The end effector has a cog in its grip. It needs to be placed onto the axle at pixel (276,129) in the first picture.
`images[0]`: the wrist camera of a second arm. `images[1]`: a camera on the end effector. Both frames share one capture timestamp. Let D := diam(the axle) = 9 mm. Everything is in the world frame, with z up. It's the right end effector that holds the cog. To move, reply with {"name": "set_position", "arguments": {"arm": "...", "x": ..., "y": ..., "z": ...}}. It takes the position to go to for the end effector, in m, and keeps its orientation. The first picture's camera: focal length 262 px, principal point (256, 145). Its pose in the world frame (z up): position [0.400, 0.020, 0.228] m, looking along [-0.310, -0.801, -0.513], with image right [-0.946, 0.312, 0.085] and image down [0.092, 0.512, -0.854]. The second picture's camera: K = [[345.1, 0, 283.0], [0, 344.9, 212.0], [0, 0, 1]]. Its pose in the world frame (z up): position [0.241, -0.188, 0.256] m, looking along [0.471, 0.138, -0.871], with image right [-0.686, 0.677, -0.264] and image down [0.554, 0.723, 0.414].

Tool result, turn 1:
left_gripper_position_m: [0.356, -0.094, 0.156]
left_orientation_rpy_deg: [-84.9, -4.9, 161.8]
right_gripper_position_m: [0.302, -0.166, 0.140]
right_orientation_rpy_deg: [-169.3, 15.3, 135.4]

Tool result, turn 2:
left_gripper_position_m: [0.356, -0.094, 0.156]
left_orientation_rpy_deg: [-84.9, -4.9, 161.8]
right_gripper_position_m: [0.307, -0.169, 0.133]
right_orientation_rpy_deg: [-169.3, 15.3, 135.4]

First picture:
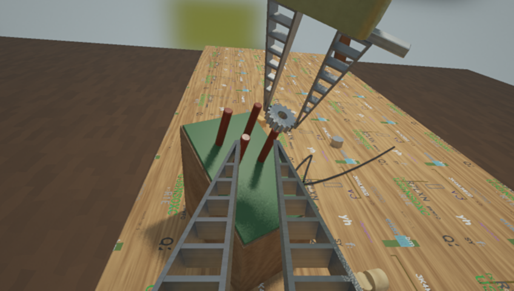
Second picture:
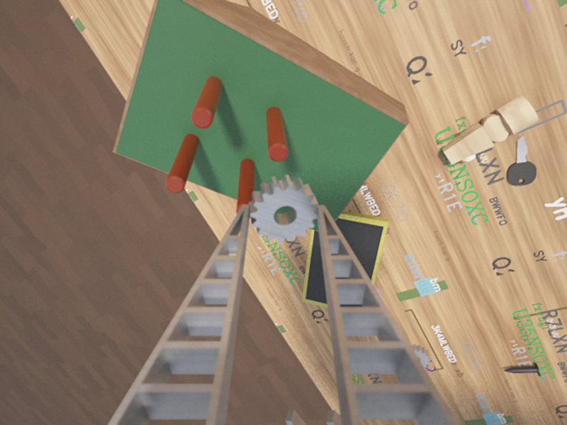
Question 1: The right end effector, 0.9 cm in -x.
{"name": "set_position", "arguments": {"arm": "right", "x": 0.298, "y": -0.169, "z": 0.133}}
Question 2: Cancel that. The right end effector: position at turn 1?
[0.302, -0.166, 0.140]
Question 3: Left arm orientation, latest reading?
[-84.9, -4.9, 161.8]
